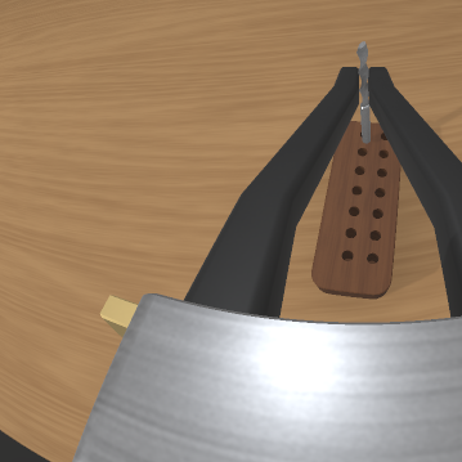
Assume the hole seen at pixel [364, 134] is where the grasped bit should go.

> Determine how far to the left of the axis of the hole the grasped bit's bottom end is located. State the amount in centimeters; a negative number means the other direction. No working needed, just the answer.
-0.1

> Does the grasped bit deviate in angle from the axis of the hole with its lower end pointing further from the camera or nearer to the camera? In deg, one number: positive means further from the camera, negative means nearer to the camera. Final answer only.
-1

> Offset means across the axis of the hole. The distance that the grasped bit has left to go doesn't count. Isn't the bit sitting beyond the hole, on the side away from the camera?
No

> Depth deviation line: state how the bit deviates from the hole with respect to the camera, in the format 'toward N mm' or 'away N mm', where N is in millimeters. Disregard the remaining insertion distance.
toward 6 mm

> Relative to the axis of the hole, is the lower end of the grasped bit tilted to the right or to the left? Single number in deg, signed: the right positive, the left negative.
2

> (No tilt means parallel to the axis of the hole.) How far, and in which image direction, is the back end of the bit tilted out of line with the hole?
2° to the left
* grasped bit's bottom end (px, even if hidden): (366, 140)
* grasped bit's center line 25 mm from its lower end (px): (365, 112)
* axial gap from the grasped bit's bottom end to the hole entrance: 0.3 cm
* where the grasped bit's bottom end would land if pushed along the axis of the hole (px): (366, 143)
